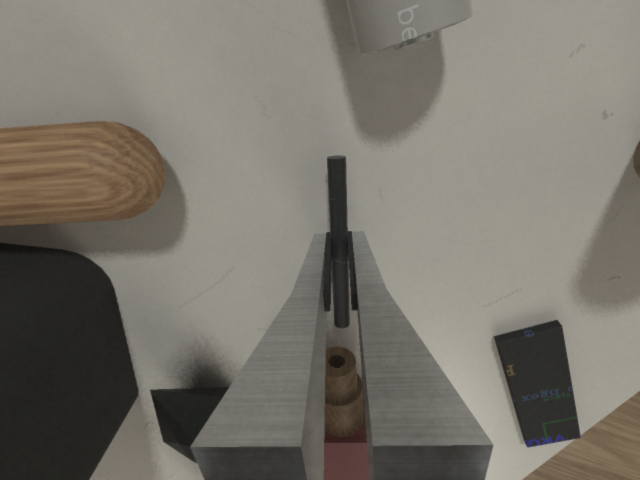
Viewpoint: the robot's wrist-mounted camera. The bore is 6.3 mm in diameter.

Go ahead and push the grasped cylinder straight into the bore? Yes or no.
No. Swing the grasped cylinder's rear end 6° towards the camera, pivoting on its tip. Move the grasped cylinder 3 mm left and 2 mm towards the camera. Then guide it straight in.

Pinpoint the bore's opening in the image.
[336, 361]

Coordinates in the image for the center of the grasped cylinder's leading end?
[342, 323]

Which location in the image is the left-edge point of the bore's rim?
[328, 361]

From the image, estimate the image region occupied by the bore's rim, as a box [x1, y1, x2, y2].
[328, 354, 344, 367]

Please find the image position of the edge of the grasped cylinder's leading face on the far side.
[341, 318]

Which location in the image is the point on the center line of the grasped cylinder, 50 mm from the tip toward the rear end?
[337, 186]

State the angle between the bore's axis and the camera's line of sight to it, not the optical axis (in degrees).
42°

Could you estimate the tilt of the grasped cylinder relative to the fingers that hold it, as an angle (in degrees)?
96°

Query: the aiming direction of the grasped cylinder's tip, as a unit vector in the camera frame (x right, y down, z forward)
[0.05, 0.92, 0.38]

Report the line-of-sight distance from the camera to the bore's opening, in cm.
13.9 cm

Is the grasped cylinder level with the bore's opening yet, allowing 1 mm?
No

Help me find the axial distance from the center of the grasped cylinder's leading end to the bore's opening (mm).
17 mm

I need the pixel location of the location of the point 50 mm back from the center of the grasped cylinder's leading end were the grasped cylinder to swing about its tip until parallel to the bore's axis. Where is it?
[332, 192]

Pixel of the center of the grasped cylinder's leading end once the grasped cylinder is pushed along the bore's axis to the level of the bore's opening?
[344, 357]
